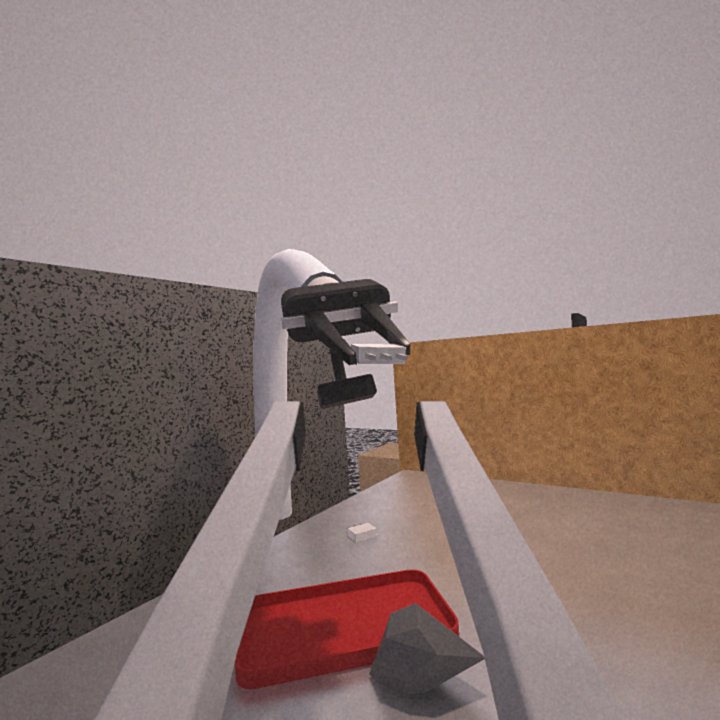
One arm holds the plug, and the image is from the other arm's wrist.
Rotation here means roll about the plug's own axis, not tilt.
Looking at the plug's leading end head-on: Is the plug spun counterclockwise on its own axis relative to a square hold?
No

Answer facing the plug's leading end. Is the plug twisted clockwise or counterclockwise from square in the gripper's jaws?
Clockwise

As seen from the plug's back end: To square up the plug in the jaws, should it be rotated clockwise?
Yes
